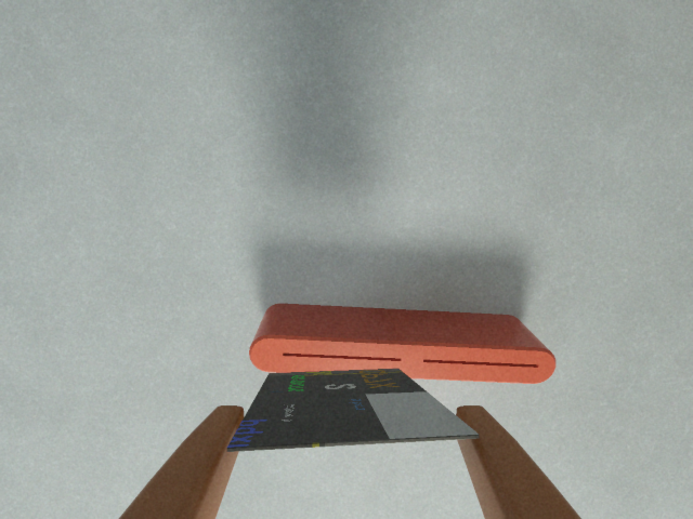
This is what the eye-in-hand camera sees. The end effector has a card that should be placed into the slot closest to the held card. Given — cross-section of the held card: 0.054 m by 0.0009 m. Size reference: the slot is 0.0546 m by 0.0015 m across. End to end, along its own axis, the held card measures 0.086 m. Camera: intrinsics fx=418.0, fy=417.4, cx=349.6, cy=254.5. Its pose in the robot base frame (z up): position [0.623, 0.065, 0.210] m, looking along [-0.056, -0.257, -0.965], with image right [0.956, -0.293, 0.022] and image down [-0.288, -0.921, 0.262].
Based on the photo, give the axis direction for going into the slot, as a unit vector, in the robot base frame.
[0.00, 0.00, -1.00]
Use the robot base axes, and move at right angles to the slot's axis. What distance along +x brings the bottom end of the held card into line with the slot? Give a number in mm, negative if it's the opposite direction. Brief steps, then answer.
Move right ≈ 3.2 mm, along [0.95, -0.31, 0.00]
Move farther from the camera ≈ 3.4 mm, along [-0.31, -0.95, 0.00]
x: 3.2 × 0.95 + 3.4 × -0.31 = 2.0 mm
Answer: 2.0
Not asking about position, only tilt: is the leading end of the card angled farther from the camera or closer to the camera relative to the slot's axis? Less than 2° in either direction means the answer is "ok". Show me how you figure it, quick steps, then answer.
Leading end at (334, 371)
50 mm back along its center line: (343, 401)
If it were straight, that would be at (332, 459)
The difference has a component of 50.8 px closer to the camera
At about 2.85 px/mm, that's 50.8 / 2.85 = 17.8 mm
Its rear end leans asin(17.8 / 50) = 21° that way, so its leading end points farther from the camera
Answer: Farther
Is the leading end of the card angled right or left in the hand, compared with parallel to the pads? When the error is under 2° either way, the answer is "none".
Left
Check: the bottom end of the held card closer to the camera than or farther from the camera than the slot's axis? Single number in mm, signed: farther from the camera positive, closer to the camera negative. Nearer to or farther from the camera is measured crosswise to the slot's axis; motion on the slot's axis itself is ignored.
-3.4
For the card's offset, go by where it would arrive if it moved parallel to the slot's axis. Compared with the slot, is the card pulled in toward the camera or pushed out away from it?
Pulled in
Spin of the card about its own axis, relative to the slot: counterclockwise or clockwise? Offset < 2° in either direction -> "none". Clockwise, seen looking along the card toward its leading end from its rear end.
Counterclockwise
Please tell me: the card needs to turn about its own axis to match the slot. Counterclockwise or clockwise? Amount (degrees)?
4° clockwise
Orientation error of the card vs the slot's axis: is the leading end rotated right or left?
Left
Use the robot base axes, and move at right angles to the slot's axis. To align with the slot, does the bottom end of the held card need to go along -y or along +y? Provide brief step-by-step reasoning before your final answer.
Move right ≈ 3.2 mm, along [0.95, -0.31, 0.00]
Move farther from the camera ≈ 3.4 mm, along [-0.31, -0.95, 0.00]
y: 3.2 × -0.31 + 3.4 × -0.95 = -4.2 mm
Answer: -y
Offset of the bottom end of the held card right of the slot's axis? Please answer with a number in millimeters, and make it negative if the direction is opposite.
-3.2
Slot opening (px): (342, 357)
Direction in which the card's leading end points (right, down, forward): [-0.09, 0.10, 0.99]
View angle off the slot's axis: 29°
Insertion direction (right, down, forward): [-0.02, -0.26, 0.96]
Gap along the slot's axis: 18.3 mm
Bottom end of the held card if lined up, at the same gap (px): (342, 378)
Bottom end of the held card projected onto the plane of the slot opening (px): (335, 350)
